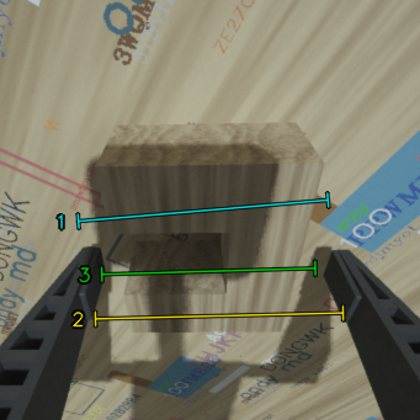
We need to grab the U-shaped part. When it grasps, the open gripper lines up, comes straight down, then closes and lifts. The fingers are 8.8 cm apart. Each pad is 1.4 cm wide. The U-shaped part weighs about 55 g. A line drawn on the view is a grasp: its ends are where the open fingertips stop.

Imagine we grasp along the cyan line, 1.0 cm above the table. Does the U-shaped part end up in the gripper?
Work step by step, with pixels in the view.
Open fingertips: (78, 221) and (327, 200)
Way in: clear.
The fingers overlap it by 1.8 cm from their tips.
Width at the pads: 5.8 cm
Once gripped, the pads press on it head-on.
Weight: about 55 g
Center of mass: (215, 237), 1.2 cm horizontally from the middle of where it's gripped
The pads can hold that.
Answer: Yes
